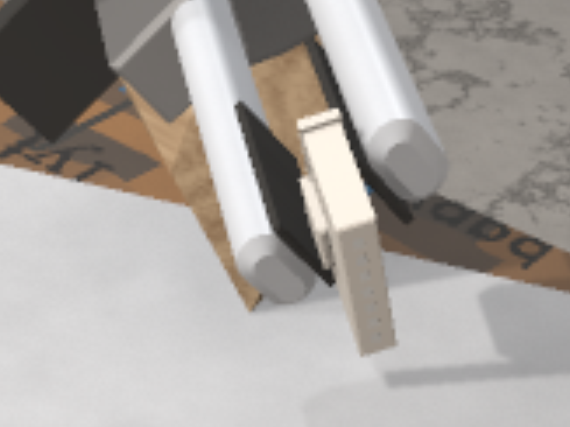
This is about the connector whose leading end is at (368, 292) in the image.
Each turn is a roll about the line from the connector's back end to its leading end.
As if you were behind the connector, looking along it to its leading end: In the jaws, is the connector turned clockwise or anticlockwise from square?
Anticlockwise

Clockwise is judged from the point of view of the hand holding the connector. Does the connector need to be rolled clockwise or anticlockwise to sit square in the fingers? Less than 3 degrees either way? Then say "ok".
Clockwise

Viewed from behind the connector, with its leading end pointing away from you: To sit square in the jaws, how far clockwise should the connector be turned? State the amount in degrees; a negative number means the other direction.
27

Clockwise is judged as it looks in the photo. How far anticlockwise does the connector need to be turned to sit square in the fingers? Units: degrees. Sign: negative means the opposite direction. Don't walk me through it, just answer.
27
